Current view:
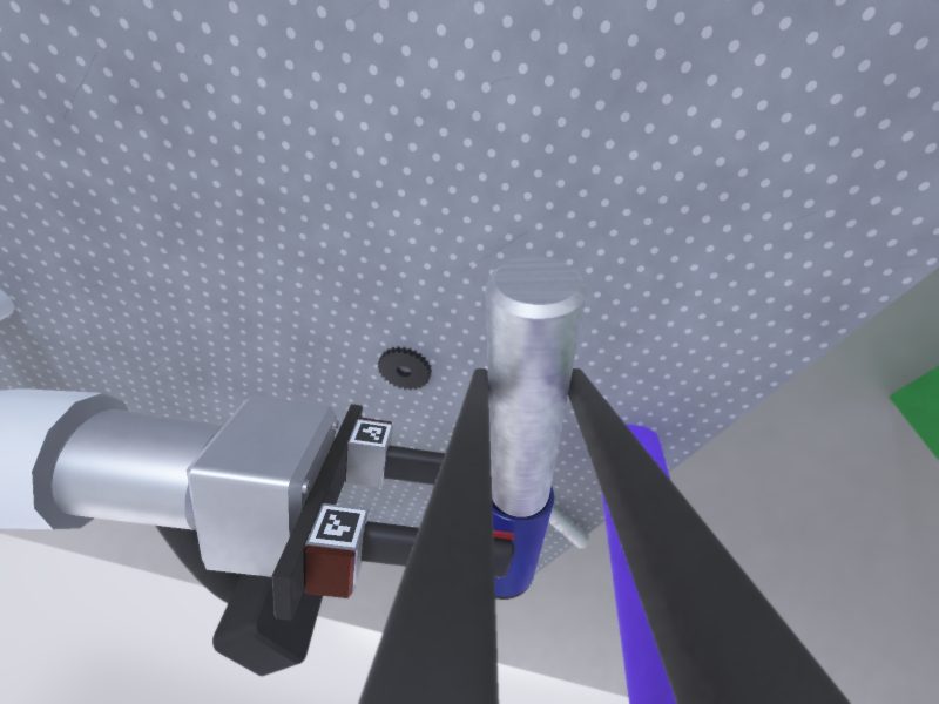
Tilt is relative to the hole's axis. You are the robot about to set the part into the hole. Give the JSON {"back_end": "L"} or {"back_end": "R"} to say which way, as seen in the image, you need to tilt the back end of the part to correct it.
{"back_end": "R"}
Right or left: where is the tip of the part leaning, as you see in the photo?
right
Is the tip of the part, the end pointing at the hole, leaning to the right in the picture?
Yes
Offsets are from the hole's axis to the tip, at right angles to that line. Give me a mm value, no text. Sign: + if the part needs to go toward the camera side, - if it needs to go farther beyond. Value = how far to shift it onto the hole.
-5.3
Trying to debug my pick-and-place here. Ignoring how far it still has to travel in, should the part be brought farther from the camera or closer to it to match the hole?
Farther
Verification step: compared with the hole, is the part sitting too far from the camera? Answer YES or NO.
NO
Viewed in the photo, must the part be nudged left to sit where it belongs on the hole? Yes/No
Yes
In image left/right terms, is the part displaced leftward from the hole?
No
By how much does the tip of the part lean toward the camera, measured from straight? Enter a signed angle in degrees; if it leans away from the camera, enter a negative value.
-18°
